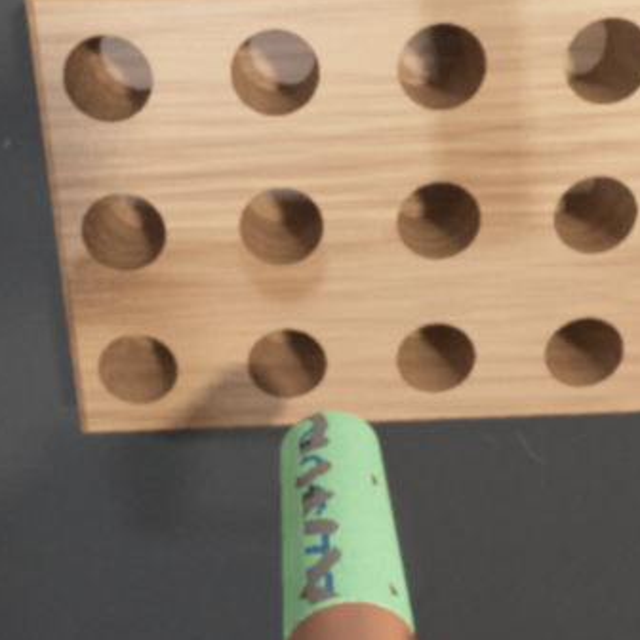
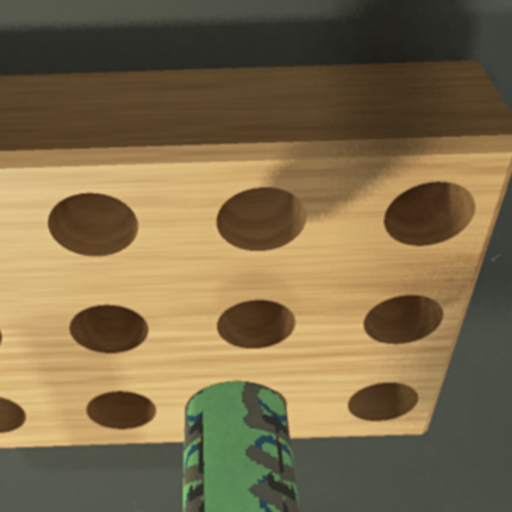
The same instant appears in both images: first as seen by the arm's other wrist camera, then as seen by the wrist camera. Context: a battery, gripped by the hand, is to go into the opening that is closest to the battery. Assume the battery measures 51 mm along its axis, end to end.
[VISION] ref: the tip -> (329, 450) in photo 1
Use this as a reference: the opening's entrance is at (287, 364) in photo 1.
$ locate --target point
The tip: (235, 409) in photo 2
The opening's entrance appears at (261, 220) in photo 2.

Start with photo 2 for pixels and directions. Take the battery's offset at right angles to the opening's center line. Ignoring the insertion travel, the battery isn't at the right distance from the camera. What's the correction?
Bring it closer to the camera.

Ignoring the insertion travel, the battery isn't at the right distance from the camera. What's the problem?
It's too far from the camera.

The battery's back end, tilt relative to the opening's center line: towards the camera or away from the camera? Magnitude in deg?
towards, 2°

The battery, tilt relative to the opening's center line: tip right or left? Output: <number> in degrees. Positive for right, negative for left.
1

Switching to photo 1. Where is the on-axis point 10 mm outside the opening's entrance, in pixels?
(287, 398)

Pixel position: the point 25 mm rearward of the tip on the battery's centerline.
(346, 613)

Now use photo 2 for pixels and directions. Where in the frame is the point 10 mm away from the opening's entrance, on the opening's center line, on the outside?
(267, 265)

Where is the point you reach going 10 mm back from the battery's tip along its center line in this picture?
(239, 479)

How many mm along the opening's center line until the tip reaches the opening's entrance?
30.4 mm

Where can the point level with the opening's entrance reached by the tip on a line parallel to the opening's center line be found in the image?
(223, 247)

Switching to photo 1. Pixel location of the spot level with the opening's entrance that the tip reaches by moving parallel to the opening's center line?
(320, 333)
